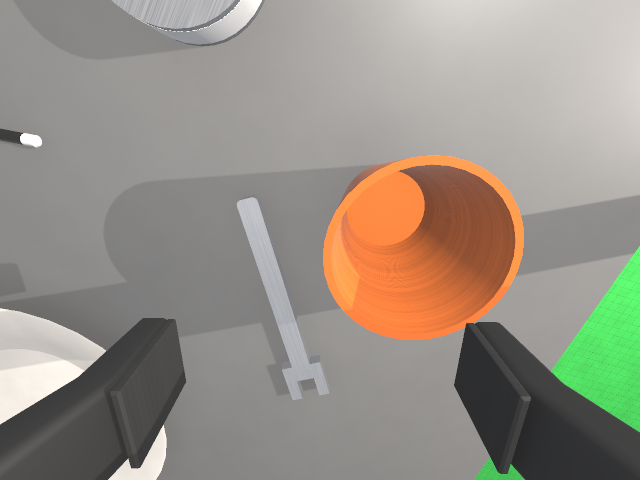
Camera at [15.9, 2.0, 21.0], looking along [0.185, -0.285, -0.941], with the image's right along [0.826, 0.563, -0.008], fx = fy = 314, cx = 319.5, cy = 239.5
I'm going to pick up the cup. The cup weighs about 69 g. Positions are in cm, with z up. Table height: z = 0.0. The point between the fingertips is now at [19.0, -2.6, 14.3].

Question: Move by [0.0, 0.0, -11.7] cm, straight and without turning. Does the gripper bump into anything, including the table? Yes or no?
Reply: No
